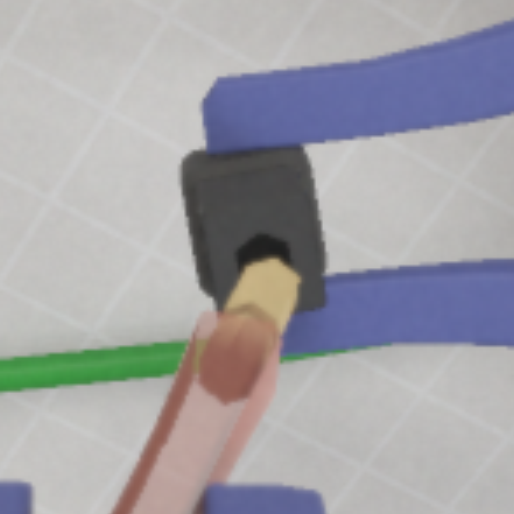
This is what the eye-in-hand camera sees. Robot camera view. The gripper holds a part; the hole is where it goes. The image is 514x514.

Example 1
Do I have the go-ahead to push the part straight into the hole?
Not yet. Tilt the part's rear end 20 deg to the right and 8 deg nearer to the camera, pivoting on its tip. Roll it 16 deg anticlockwise, as seen from its rear end. Shift the part 3 mm further from the camera. Then guide it straight in.

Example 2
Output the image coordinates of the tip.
[272, 283]

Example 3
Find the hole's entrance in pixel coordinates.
[264, 261]

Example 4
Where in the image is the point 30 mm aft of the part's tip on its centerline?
[173, 488]

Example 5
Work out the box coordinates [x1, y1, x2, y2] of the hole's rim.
[235, 233, 292, 289]

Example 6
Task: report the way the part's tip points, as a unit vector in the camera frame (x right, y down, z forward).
[0.26, -0.40, 0.88]

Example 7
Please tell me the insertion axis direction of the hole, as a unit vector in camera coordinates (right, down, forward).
[-0.04, -0.21, 0.98]

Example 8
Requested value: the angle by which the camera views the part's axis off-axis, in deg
31 deg

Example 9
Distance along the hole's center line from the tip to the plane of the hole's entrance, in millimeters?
18 mm

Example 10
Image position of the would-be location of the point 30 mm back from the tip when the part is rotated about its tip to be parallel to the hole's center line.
[305, 408]

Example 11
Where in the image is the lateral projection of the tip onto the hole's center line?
[278, 317]

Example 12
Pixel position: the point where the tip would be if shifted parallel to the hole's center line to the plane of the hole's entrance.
[258, 230]
